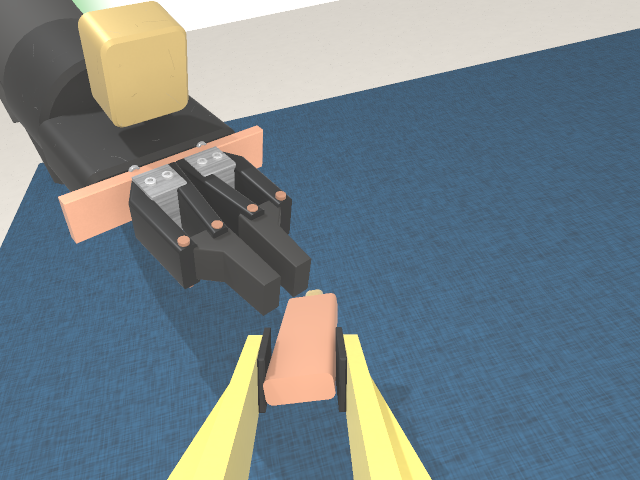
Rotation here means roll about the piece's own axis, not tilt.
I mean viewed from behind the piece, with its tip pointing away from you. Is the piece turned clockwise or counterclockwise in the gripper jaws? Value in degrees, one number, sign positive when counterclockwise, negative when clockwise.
9
